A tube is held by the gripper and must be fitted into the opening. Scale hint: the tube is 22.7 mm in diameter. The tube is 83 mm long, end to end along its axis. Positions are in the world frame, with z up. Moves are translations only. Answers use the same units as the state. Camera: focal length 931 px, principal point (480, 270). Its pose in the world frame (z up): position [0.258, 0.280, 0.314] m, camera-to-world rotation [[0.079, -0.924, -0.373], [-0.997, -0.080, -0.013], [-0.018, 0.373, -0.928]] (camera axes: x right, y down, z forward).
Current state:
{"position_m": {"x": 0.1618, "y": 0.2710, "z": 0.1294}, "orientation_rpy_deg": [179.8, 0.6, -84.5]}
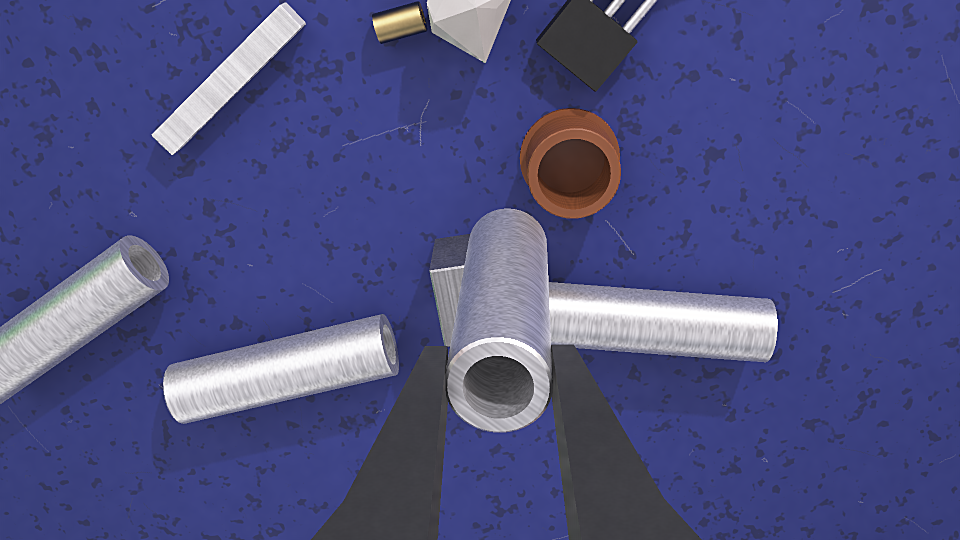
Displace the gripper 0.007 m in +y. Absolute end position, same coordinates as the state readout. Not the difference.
{"x": 0.1618, "y": 0.2780, "z": 0.1294}

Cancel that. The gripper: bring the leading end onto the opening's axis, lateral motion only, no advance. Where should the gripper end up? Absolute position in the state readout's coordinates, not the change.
{"x": 0.1738, "y": 0.2501, "z": 0.1294}
